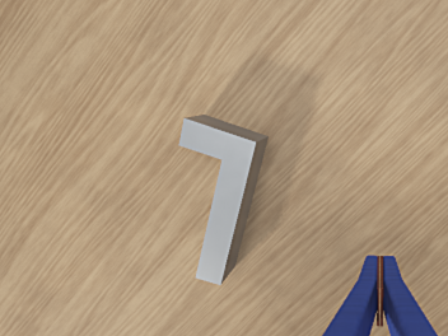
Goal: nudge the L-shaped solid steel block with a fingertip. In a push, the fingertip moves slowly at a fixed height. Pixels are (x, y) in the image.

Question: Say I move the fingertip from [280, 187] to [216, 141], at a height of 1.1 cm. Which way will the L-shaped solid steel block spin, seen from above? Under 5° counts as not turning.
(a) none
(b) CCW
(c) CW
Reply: b
